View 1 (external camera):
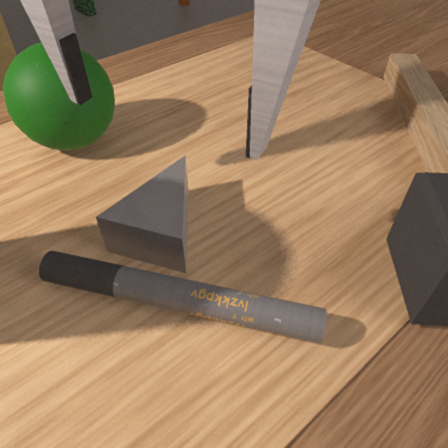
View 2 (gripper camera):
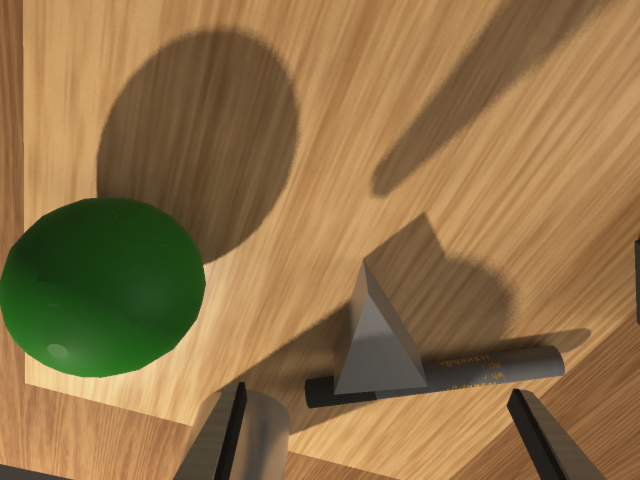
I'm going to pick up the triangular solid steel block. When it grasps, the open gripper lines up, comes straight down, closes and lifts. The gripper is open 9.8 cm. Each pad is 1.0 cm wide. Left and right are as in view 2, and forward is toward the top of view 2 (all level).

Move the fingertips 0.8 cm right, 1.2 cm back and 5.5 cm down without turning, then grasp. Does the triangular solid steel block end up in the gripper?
Yes
